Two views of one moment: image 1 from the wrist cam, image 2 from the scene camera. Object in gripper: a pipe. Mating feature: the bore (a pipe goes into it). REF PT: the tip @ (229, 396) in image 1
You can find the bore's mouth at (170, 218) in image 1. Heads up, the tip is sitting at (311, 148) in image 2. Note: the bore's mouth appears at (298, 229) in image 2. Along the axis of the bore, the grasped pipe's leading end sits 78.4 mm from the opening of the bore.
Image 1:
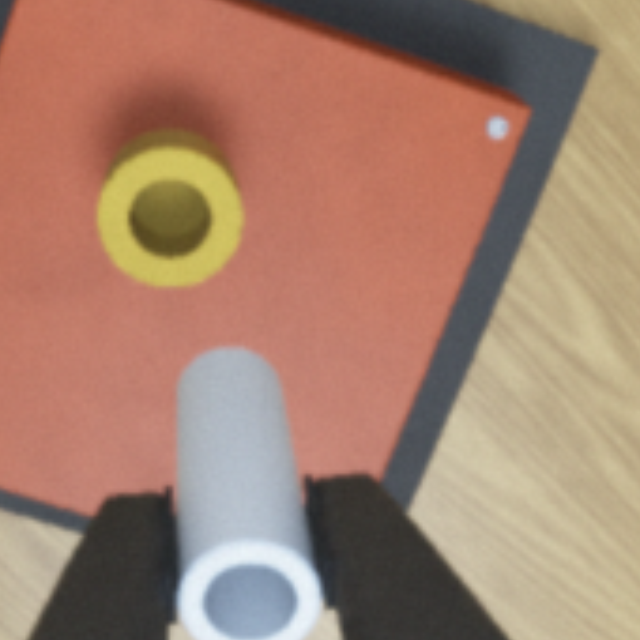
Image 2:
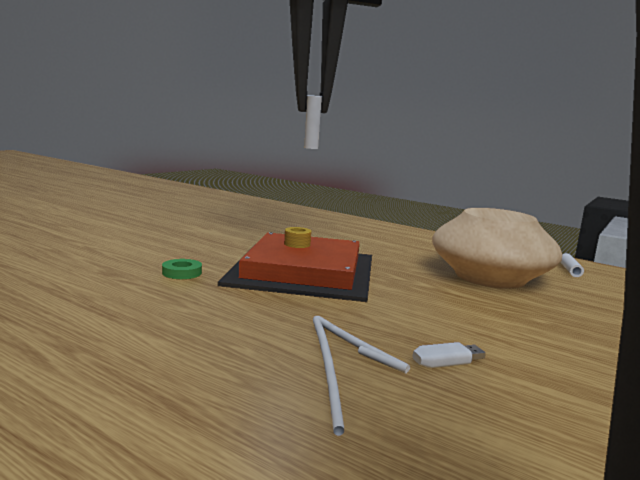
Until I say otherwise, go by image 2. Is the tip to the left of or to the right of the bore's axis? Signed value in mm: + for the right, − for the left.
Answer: 7.4
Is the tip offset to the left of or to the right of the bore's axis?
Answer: Right
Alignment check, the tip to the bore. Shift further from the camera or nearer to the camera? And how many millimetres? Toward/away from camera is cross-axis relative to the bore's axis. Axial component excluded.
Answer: 2.1 mm nearer
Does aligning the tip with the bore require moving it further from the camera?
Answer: No
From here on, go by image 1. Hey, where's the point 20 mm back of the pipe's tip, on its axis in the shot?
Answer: (236, 470)
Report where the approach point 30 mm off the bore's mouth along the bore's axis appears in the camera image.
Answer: (169, 274)
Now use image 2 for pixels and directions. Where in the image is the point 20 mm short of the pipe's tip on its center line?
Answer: (312, 126)
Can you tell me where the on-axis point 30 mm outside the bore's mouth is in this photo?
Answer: (300, 199)
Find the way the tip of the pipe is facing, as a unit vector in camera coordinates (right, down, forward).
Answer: [-0.07, 0.97, 0.24]
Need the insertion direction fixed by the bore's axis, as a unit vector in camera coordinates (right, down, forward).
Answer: [-0.07, 0.97, 0.24]
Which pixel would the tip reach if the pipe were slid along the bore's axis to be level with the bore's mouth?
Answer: (305, 229)
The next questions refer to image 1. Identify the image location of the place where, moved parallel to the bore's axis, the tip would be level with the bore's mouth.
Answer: (213, 215)
